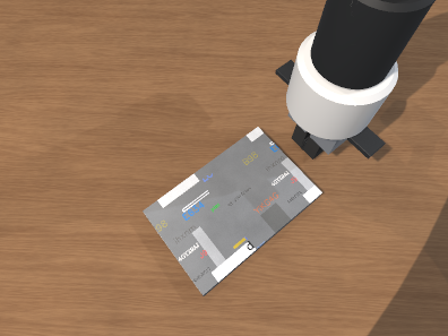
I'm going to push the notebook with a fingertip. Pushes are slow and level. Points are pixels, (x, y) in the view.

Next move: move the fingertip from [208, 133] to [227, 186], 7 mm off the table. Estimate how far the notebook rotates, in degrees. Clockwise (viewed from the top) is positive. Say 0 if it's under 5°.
0

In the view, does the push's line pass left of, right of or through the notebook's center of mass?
Through it

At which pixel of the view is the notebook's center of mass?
[233, 203]

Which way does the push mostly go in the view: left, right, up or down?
down
